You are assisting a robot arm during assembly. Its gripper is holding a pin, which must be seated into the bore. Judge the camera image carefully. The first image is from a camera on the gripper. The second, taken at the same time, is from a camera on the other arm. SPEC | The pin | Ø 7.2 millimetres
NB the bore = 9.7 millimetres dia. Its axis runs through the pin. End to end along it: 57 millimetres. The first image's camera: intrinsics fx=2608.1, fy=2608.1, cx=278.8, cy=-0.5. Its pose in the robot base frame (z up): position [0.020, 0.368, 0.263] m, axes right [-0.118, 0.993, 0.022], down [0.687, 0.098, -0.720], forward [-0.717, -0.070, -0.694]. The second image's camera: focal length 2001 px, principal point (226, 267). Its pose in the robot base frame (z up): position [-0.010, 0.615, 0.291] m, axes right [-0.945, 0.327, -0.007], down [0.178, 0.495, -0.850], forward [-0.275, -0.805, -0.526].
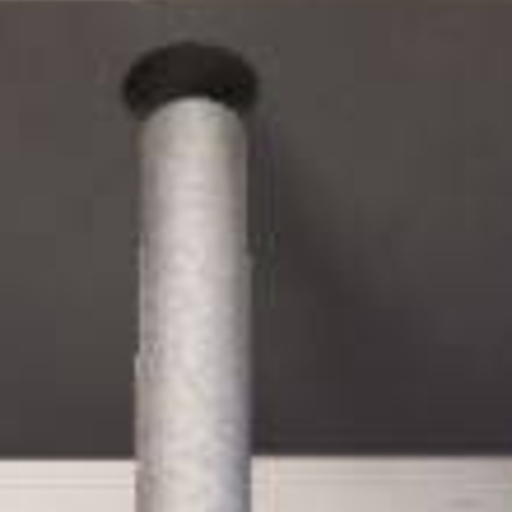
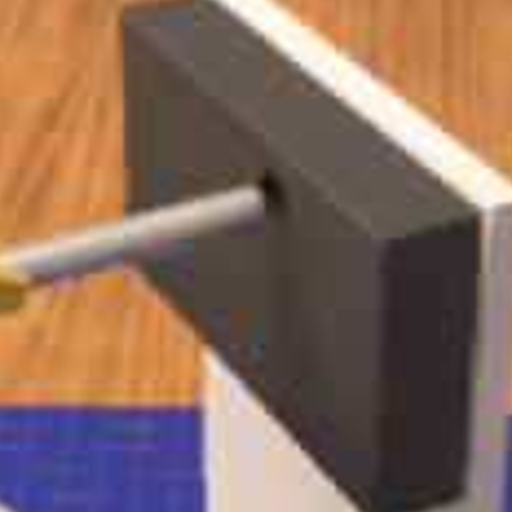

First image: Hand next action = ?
It's lined up and straight, so guide it straight in.
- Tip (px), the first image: (194, 127)
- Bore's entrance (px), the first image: (191, 93)
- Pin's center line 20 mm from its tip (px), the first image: (194, 350)
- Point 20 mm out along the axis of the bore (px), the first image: (191, 311)
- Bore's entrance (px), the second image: (272, 200)
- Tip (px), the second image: (258, 206)
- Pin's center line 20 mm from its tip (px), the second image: (146, 236)
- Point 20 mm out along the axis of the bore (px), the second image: (162, 229)
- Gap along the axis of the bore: 2.9 mm
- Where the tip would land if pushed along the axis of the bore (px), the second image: (273, 202)
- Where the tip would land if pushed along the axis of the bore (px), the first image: (194, 97)
